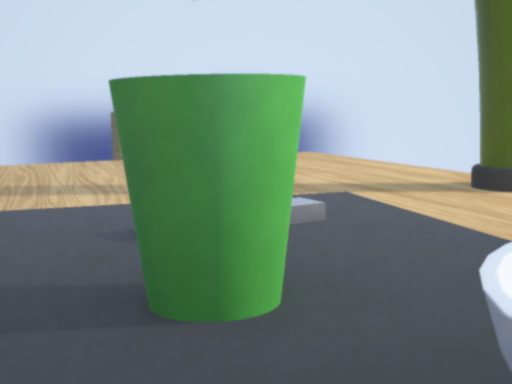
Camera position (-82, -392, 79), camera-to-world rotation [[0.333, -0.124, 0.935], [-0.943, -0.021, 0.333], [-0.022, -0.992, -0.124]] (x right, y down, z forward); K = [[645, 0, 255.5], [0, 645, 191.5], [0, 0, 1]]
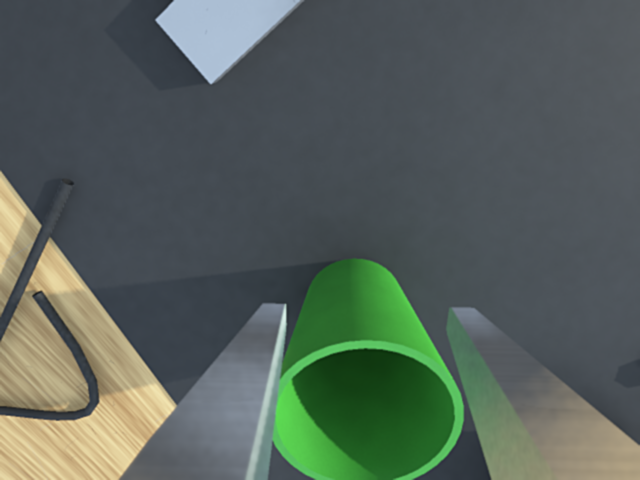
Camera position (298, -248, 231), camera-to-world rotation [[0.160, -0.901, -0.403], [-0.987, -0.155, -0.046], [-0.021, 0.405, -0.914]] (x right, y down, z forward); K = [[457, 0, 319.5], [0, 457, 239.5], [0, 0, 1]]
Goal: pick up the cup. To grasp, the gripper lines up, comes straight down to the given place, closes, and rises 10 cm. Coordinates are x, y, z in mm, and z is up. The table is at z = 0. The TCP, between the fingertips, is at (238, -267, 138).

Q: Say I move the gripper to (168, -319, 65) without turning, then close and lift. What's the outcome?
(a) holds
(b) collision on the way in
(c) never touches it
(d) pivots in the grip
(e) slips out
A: a
